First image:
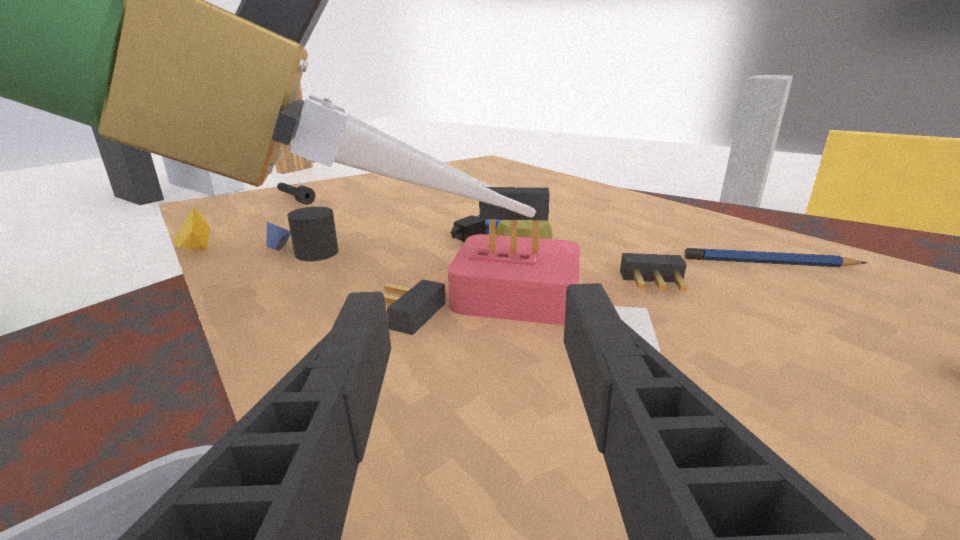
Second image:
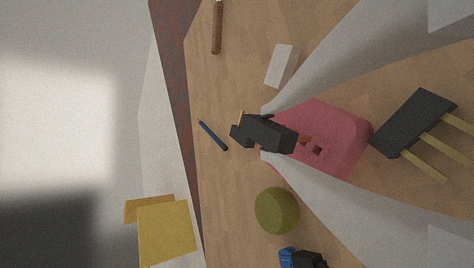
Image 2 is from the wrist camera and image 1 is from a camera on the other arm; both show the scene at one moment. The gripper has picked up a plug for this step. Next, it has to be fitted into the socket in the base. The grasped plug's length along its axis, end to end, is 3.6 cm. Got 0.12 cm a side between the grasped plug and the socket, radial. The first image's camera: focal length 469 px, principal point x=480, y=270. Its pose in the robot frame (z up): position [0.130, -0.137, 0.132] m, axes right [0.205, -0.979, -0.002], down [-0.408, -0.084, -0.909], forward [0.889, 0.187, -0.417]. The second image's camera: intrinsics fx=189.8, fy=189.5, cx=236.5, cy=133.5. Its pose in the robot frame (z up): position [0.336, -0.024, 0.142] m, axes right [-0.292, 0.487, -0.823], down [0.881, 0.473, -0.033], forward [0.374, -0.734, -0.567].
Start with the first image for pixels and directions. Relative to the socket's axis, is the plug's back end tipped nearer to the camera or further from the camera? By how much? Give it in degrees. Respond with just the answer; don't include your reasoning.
Further, 3°

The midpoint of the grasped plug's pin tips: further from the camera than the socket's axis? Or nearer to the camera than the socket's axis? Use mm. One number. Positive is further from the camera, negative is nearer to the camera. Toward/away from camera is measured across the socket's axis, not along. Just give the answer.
-5

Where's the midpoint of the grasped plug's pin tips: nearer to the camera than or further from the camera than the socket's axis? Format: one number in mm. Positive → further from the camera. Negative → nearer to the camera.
-5

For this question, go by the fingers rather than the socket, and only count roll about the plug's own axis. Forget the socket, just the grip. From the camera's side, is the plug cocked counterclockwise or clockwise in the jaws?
clockwise

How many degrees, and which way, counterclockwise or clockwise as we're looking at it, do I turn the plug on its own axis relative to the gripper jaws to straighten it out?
22 degrees counterclockwise

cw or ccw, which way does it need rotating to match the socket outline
cw
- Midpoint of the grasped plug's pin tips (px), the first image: x=513, y=253
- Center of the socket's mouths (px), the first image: x=503, y=254
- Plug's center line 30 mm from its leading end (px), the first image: x=514, y=201
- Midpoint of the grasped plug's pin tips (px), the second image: x=295, y=131
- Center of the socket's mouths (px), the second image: x=302, y=141
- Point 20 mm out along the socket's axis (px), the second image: x=283, y=140
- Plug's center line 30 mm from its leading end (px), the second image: x=265, y=132
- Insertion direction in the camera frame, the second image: [0.82, 0.03, 0.57]
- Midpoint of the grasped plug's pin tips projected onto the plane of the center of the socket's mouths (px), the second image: x=298, y=132
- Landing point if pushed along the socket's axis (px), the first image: x=513, y=258
